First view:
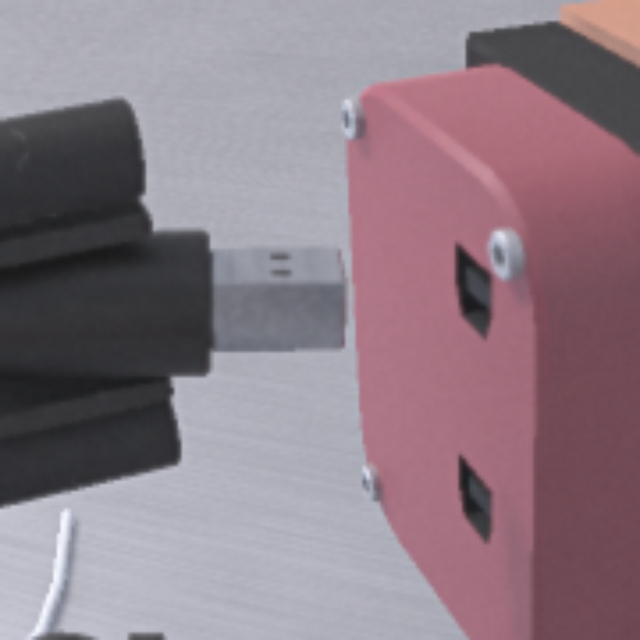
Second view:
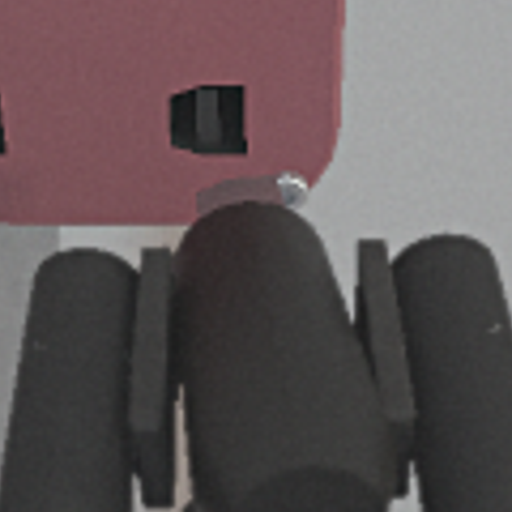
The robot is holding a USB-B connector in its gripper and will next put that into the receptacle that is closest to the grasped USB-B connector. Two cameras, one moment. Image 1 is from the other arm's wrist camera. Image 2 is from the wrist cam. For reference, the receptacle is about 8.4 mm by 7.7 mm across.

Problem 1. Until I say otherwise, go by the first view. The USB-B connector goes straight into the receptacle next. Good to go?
No. Swing the USB-B connector's rear end 11.4° toward the bottom of the picture and 11.6° nearer to the camera, pivoting on its tip. Shift the USB-B connector 1.9 mm toward the bottom of the picture and 2.5 mm further from the camera. Then push it straight in.
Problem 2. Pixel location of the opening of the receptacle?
(473, 292)
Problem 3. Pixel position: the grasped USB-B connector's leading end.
(342, 300)
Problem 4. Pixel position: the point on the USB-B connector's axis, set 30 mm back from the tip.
(14, 306)
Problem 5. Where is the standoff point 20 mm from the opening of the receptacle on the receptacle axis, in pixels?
(275, 336)
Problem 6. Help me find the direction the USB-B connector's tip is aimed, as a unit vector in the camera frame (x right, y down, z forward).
[0.98, -0.02, 0.19]
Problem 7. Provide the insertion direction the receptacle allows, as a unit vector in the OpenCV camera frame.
[0.90, -0.21, 0.38]
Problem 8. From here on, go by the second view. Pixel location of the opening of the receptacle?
(207, 121)
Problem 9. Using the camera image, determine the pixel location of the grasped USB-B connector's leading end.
(237, 217)
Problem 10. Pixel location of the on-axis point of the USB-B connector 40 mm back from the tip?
(293, 469)
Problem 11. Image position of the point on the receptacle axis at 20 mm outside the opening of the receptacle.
(204, 251)
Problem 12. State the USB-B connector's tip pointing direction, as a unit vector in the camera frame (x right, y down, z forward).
[-0.16, -0.23, 0.96]
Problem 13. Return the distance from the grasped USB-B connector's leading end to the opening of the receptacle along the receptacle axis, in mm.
13.7 mm
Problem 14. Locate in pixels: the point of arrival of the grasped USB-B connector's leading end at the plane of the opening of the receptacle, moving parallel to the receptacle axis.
(236, 131)
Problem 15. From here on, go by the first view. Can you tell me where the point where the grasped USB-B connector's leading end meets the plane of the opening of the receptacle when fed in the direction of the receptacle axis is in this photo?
(478, 271)
